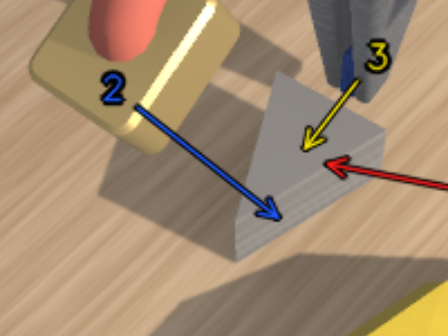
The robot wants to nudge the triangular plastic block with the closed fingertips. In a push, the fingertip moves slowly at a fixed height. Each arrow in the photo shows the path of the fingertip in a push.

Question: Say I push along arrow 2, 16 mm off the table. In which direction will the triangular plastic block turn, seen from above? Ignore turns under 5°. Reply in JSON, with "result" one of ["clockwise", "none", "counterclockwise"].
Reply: {"result": "counterclockwise"}
